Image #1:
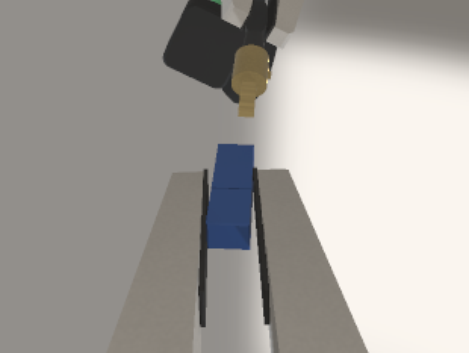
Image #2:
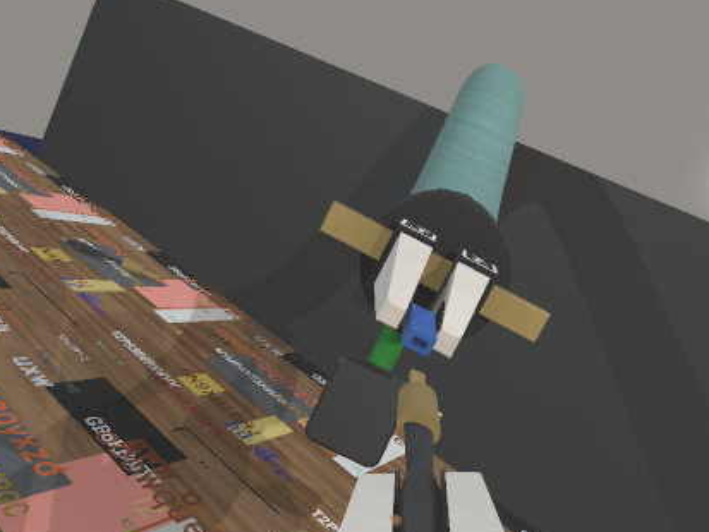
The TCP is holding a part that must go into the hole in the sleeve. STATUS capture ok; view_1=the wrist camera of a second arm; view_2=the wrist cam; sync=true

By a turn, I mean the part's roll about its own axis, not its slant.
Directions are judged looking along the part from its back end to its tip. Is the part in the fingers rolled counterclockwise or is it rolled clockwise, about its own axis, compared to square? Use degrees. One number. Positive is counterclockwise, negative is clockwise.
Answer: -24
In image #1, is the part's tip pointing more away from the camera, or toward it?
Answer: Toward
